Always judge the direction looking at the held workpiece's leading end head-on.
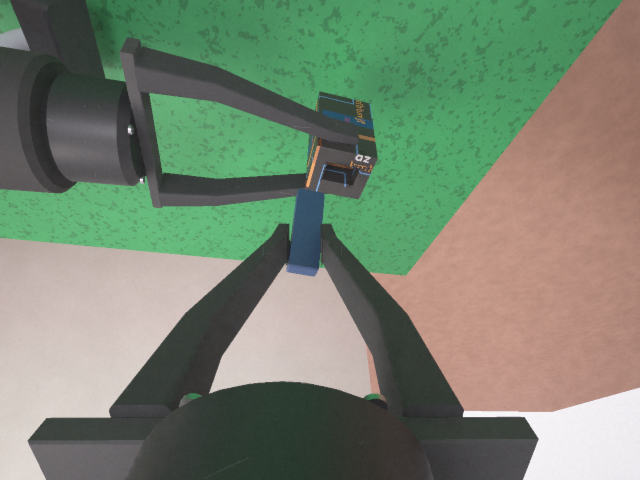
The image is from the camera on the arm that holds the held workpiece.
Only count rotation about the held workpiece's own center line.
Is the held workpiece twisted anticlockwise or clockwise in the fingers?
Anticlockwise
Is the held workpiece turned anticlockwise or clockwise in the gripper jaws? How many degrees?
Anticlockwise, 13 deg
